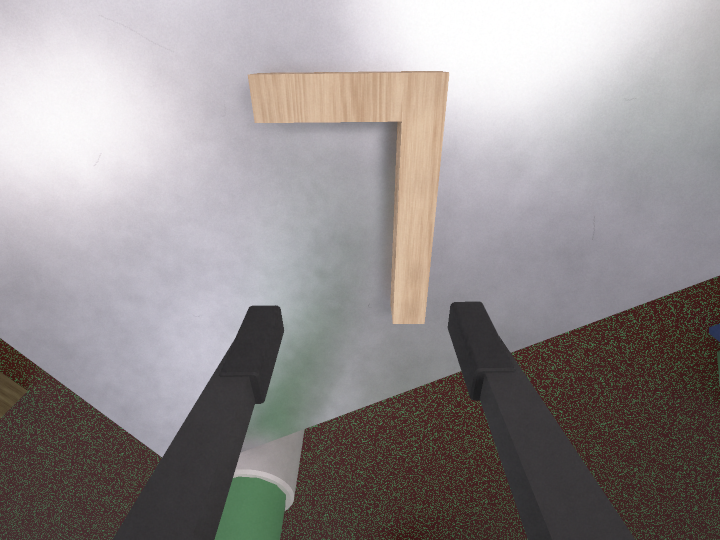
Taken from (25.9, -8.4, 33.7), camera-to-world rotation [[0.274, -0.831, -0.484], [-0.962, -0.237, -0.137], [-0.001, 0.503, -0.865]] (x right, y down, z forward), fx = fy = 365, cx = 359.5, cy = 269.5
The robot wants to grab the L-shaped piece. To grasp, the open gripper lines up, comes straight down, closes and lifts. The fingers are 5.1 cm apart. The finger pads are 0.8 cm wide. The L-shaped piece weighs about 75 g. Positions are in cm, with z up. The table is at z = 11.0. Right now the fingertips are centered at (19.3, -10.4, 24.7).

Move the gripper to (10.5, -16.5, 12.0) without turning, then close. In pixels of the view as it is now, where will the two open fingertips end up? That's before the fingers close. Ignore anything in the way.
(374, 321) and (442, 320)

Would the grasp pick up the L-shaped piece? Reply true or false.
false

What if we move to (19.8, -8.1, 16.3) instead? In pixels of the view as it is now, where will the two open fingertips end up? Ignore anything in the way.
(269, 196) and (372, 193)

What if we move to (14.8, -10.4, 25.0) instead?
(259, 421) and (401, 418)
